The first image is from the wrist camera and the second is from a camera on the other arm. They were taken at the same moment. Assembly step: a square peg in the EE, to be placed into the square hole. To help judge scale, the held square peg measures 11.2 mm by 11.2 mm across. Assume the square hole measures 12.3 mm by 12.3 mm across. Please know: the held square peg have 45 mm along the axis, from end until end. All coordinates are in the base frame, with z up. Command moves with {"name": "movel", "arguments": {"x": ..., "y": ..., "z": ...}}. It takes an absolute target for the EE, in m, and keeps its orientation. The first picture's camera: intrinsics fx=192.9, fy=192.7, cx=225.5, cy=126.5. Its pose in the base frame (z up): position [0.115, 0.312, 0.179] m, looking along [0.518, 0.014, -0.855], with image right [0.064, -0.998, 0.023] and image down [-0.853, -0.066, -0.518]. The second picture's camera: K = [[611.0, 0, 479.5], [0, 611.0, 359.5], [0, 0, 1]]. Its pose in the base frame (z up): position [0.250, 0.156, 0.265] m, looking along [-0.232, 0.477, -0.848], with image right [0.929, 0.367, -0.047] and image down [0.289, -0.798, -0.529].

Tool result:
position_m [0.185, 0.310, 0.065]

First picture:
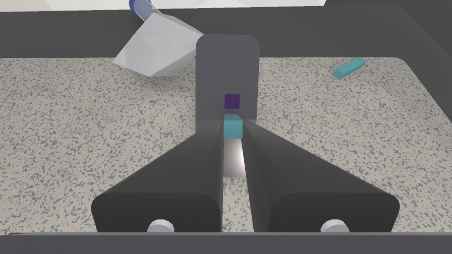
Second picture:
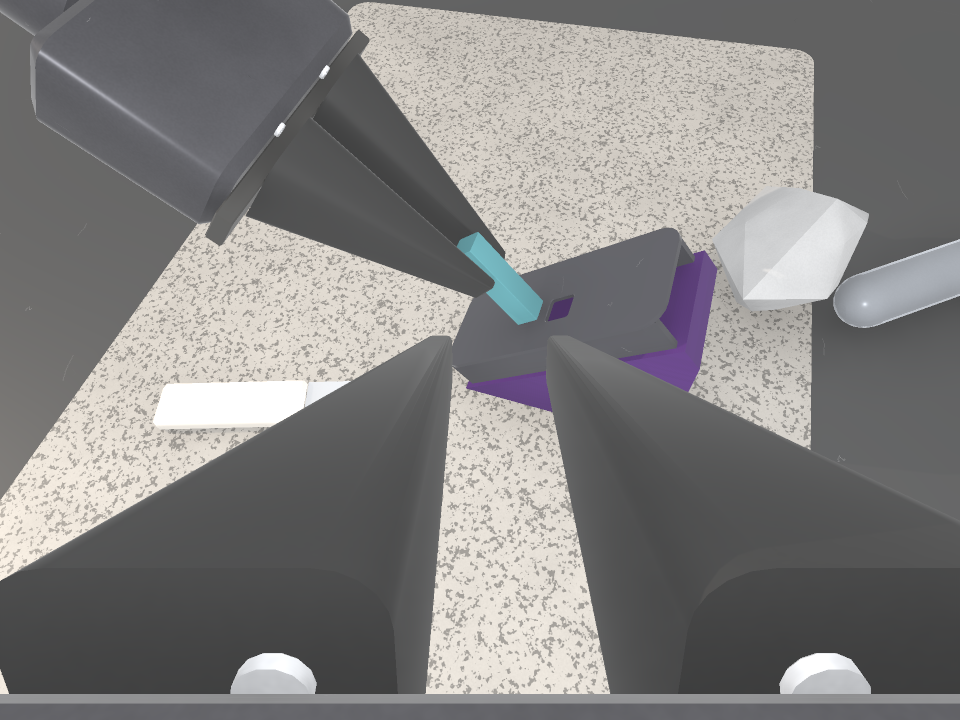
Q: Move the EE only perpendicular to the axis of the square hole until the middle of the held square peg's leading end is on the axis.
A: {"name": "movel", "arguments": {"x": 0.197, "y": 0.310, "z": 0.075}}
